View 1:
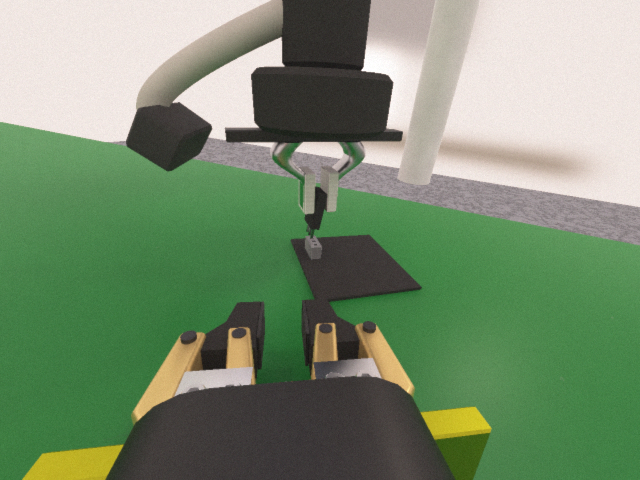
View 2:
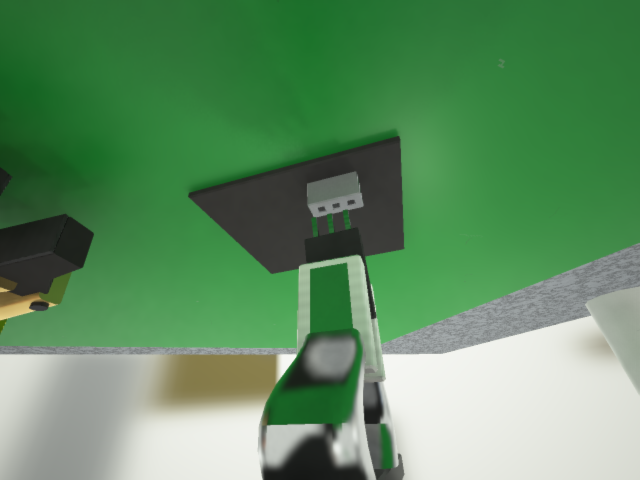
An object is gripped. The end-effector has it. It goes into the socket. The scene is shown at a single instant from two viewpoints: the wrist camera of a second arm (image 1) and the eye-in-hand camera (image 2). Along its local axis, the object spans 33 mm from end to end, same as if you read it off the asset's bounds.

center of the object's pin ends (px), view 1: [309, 234]
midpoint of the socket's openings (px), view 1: [313, 241]
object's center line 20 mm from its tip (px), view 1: [315, 208]
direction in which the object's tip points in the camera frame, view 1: [-0.22, 0.89, 0.41]
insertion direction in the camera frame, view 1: [-0.09, 0.88, 0.46]
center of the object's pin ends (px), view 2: [329, 214]
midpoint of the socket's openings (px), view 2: [336, 206]
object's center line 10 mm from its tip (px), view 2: [333, 243]
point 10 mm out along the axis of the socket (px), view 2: [339, 230]
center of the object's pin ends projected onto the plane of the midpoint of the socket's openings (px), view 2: [328, 199]
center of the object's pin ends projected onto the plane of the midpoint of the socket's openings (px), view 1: [308, 242]
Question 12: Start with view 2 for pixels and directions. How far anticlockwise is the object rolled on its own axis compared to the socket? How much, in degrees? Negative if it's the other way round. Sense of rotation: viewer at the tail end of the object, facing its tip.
2
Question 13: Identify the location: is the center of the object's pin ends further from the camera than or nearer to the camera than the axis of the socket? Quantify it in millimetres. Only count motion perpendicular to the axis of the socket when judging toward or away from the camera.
nearer, 3.8 mm
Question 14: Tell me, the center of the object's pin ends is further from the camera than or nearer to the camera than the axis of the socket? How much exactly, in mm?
nearer, 3.8 mm
